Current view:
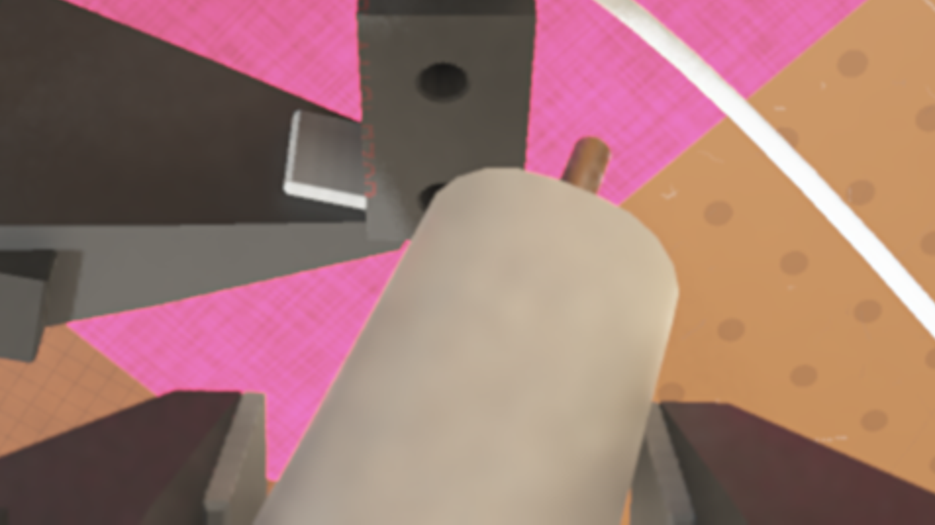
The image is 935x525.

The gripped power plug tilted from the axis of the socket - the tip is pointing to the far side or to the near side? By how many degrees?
10° to the far side
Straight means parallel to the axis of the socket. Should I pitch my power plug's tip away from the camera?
No.
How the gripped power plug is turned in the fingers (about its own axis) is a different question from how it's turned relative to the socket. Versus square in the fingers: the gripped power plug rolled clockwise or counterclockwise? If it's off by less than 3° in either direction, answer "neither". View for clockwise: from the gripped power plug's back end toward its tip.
clockwise
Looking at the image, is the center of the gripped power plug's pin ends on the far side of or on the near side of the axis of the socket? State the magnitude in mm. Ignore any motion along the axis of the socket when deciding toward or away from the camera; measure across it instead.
10 mm to the far side
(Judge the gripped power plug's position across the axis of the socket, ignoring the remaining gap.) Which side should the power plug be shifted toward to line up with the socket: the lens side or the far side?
the lens side
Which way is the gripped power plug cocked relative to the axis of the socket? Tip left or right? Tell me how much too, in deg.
19° right
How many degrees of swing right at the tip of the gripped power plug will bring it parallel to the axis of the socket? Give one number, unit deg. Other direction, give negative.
-19
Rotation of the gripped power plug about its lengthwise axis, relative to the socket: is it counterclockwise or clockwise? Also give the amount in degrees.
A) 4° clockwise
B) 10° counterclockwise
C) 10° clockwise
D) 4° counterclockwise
C
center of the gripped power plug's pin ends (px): x=571, y=208
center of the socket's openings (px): x=442, y=144
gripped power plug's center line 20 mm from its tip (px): x=523, y=328
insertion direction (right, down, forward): [0.01, -0.65, 0.76]
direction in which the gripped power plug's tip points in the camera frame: [0.35, -0.49, 0.80]
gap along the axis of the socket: 2 mm
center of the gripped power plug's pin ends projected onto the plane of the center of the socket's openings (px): x=570, y=199
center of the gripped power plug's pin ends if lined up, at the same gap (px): x=442, y=154
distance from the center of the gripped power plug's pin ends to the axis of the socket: 18 mm
